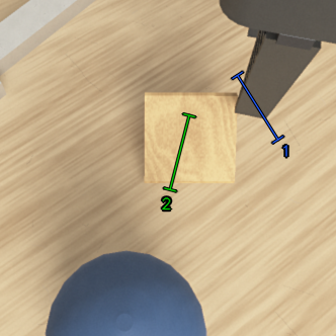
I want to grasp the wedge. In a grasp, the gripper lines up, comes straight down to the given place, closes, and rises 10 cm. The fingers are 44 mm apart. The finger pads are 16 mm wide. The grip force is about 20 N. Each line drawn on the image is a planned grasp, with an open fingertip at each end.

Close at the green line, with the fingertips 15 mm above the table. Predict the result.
A finger hits the wedge on the way in.
